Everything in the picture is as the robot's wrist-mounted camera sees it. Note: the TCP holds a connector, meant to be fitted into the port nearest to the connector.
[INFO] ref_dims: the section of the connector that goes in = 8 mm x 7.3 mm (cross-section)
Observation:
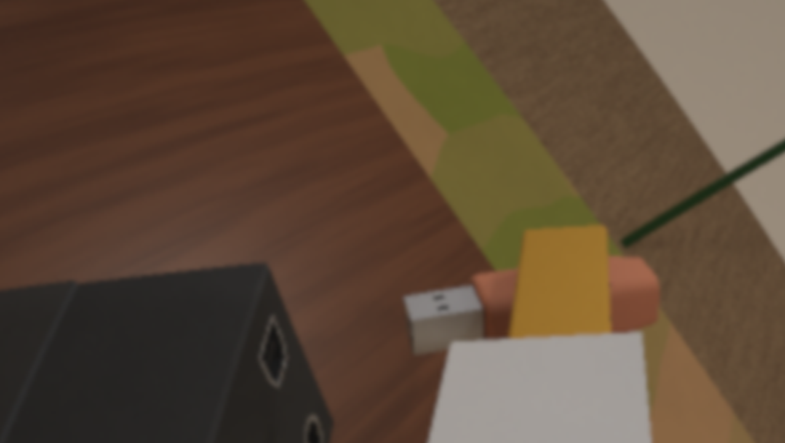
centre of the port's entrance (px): [274, 354]
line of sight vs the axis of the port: 68°
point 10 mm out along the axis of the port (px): [330, 351]
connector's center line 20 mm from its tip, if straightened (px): [530, 320]
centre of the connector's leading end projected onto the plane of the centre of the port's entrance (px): [279, 336]
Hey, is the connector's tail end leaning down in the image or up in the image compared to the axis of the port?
up
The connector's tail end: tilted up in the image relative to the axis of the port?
yes
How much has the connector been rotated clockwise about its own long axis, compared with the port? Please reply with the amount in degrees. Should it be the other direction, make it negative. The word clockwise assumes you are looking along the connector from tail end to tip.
14
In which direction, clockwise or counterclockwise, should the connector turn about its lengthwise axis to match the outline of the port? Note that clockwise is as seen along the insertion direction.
counterclockwise
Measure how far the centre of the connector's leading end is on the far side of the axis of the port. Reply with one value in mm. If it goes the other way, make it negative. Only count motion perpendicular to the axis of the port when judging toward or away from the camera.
2.8
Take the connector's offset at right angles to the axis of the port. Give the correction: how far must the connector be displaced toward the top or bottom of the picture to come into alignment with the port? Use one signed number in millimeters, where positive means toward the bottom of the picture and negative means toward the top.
+3.0 mm
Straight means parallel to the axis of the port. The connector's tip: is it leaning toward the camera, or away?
toward
